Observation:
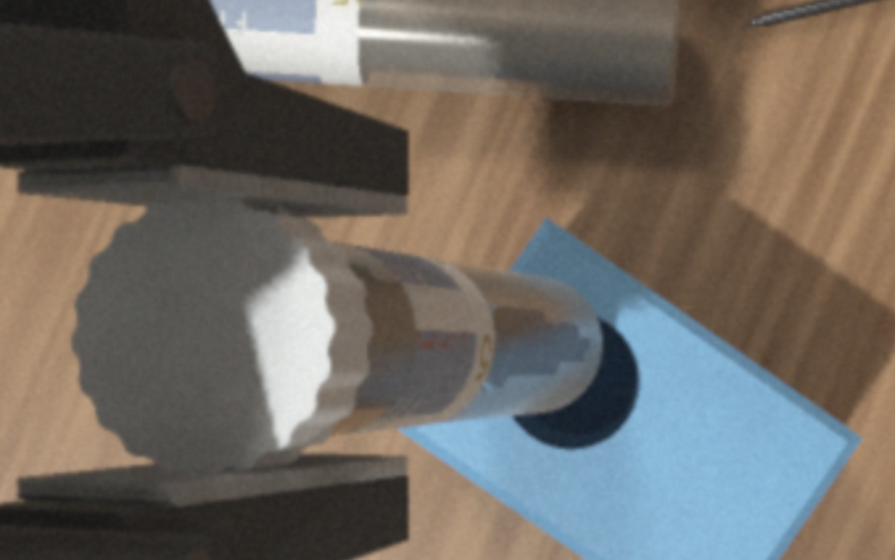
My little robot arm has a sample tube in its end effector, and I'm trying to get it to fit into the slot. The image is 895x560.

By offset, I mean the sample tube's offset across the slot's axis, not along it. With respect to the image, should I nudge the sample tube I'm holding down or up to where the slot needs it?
down
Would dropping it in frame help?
Yes
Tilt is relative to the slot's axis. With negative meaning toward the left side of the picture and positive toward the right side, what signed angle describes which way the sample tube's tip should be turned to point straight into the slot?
-13°
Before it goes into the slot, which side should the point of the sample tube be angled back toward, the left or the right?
It should be angled back toward the left.
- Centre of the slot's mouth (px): (571, 380)
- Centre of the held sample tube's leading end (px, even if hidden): (537, 344)
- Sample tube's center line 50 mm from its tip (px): (407, 340)
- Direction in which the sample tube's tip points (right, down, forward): [0.20, 0.01, 0.98]
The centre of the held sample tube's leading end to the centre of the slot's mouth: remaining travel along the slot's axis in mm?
Hard to tell from nearly end-on: roughly 0 to 13 mm. A look from the side would help.
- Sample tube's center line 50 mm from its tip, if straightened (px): (515, 343)
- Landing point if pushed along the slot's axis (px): (538, 344)
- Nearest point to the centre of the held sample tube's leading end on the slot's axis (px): (570, 380)
